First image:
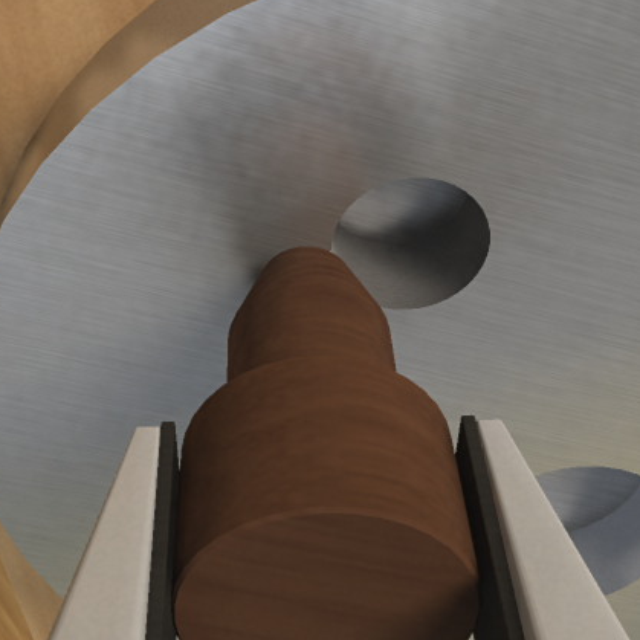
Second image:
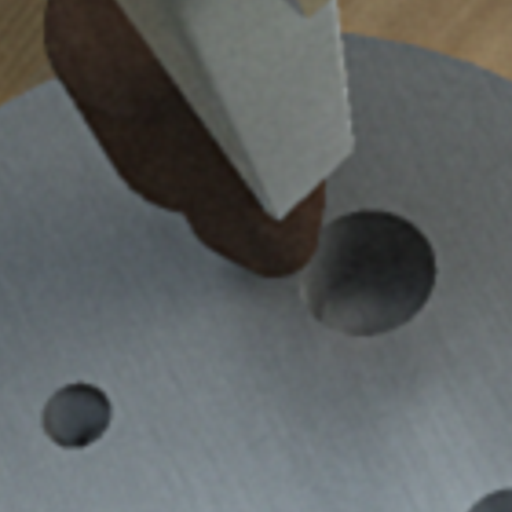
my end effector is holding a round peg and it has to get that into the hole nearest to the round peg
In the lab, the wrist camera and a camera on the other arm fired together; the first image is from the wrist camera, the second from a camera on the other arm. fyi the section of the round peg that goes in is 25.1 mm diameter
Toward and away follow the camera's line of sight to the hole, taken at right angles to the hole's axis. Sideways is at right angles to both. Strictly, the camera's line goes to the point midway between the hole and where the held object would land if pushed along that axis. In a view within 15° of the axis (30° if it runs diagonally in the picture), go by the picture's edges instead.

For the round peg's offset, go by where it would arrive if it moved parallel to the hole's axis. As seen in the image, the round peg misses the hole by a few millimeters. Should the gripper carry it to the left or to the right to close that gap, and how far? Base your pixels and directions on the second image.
To the right, 12.6 mm
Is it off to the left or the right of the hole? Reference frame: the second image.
left
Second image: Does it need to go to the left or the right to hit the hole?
right
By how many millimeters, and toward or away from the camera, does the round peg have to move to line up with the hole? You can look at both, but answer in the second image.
13.3 mm toward the camera.
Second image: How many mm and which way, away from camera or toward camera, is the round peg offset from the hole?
13.3 mm away from the camera.
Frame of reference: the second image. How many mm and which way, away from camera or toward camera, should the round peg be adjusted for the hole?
13.3 mm toward the camera.
